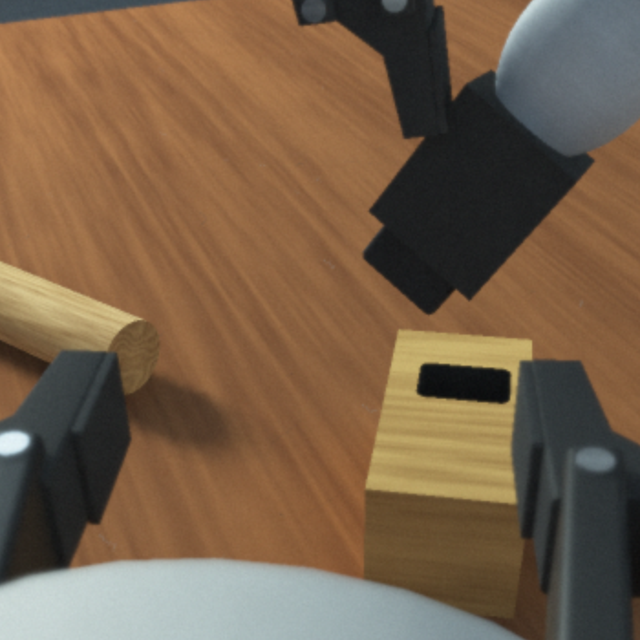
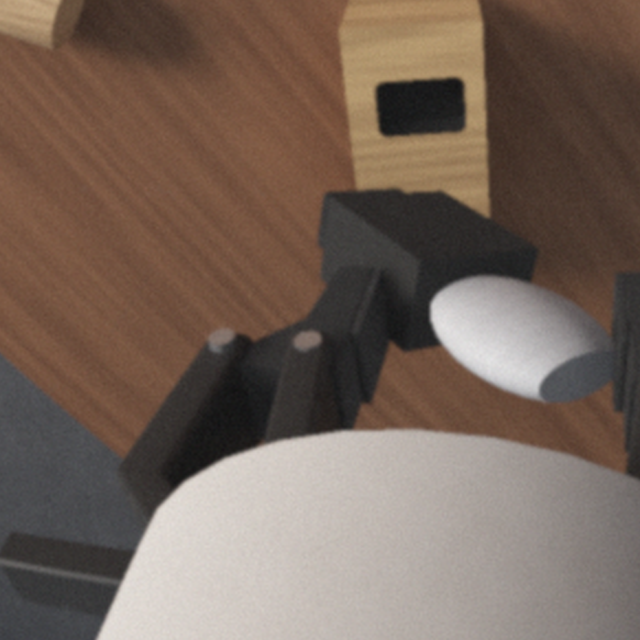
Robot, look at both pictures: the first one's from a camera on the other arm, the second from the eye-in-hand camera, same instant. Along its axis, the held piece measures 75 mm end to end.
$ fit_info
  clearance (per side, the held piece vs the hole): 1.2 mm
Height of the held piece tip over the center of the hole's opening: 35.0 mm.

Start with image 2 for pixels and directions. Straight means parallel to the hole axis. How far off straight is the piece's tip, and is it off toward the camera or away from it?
6°, away from the camera
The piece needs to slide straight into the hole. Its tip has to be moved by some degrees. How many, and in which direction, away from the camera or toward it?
6 degrees, toward the camera.
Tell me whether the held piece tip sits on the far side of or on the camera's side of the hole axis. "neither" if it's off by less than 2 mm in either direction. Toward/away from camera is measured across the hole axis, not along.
far side
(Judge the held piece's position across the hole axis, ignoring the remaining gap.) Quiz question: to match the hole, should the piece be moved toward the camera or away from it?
Toward it
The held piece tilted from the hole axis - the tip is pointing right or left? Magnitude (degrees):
33° left
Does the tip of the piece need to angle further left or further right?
Further right
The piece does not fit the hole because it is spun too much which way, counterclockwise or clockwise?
clockwise
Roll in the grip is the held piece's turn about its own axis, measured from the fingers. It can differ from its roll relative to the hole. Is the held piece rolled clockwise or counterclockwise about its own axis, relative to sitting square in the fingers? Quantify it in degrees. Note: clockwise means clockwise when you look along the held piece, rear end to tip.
17° clockwise
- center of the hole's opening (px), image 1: (464, 382)
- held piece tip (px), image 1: (403, 277)
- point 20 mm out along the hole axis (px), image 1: (470, 313)
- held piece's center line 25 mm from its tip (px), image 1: (473, 195)
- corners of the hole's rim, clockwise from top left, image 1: (421, 361), (511, 369), (510, 404), (415, 396)
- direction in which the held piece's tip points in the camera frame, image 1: [-0.53, 0.62, 0.58]
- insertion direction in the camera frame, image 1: [0.01, 0.80, 0.60]
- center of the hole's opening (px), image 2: (421, 107)
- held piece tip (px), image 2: (358, 215)
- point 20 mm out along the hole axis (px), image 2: (420, 137)
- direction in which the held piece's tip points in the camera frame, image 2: [-0.62, -0.45, 0.65]
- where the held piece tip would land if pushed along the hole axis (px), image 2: (367, 153)
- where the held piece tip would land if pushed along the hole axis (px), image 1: (398, 404)
